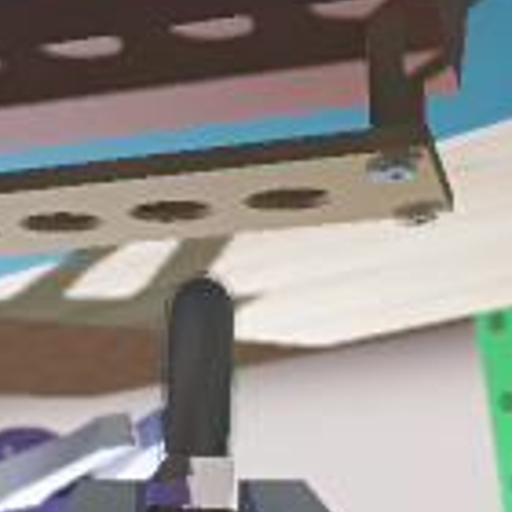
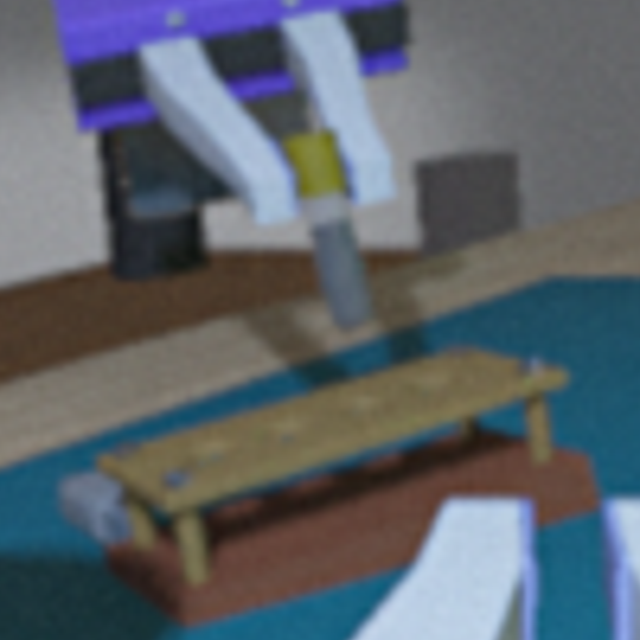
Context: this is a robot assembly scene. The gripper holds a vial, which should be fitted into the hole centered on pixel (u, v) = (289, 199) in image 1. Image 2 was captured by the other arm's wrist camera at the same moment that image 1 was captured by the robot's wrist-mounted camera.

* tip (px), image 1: (203, 272)
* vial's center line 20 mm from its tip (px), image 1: (197, 413)
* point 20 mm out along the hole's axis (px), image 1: (295, 331)
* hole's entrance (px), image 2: (432, 383)
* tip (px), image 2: (355, 332)
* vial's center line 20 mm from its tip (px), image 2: (335, 248)
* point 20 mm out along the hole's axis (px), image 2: (419, 297)
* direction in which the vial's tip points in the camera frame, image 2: [0.21, 0.95, 0.22]
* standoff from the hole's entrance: 0.013 m
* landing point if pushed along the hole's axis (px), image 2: (364, 385)
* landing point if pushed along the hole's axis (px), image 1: (200, 185)
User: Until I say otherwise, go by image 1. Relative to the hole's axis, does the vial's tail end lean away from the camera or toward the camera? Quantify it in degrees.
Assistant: 1° toward
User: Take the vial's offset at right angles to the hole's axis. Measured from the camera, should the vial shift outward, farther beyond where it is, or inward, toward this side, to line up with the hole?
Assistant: Outward
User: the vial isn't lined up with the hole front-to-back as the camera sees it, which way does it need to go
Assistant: back, away from the camera
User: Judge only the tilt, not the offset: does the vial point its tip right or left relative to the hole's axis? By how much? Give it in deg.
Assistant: 4° right
